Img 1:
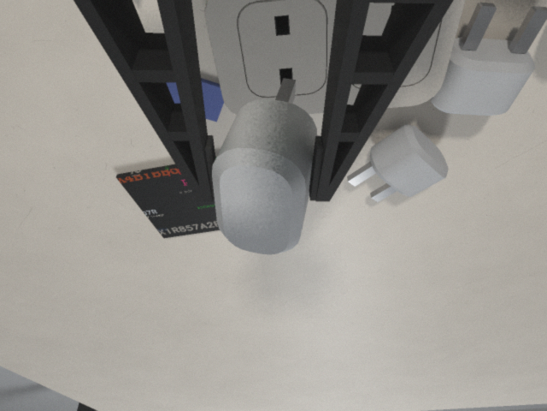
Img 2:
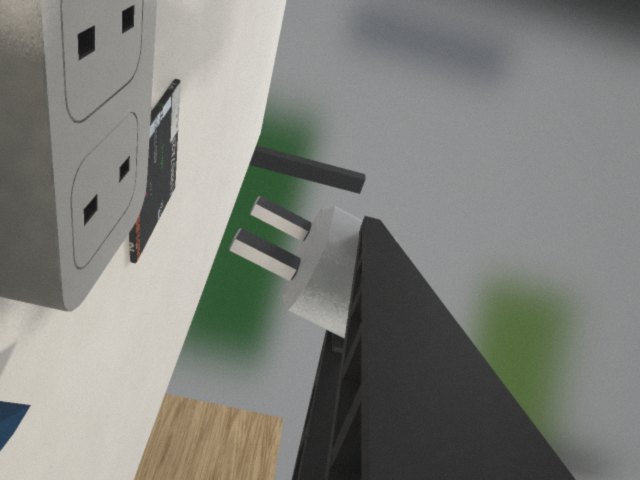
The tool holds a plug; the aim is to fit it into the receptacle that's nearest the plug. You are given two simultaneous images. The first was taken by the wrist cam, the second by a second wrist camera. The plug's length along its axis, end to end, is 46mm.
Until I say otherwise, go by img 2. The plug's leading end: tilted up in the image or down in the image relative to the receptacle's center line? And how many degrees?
14 degrees up
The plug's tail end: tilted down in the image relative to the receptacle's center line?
yes
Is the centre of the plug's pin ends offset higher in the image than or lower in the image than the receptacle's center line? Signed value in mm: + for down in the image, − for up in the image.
-0.6
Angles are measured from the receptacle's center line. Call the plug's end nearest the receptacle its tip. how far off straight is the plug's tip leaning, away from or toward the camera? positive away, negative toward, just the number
-2°
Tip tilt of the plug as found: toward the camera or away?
As found, the tip is tilted 2° toward the camera.
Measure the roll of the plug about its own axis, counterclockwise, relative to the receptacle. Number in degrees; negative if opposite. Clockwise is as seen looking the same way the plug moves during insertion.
-6
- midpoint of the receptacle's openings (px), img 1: [284, 52]
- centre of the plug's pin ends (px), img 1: [287, 116]
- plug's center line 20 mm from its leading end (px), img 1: [275, 153]
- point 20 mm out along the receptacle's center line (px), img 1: [285, 82]
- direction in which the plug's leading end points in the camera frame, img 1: [0.20, -0.69, 0.69]
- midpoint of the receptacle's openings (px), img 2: [108, 188]
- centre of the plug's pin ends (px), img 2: [244, 219]
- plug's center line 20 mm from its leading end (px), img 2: [307, 252]
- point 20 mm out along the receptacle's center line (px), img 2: [181, 206]
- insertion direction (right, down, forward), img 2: [-0.96, -0.24, -0.10]
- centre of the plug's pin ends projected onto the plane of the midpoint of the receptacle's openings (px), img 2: [110, 186]
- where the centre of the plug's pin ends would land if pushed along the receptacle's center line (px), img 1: [284, 54]
